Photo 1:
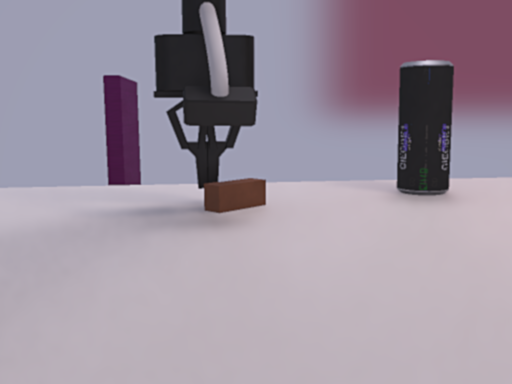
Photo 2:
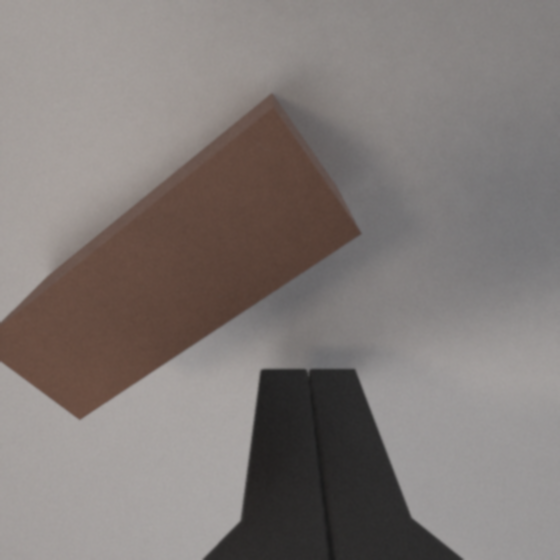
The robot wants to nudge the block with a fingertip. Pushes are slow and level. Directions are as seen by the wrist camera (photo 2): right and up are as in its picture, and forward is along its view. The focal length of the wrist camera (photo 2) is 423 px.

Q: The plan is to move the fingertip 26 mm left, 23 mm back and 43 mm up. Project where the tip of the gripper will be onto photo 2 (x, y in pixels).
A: (139, 162)

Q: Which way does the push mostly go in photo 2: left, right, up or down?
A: up

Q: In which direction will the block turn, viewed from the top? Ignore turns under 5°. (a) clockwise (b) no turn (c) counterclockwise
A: c

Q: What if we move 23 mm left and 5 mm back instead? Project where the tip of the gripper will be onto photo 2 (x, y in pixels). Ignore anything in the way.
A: (184, 414)
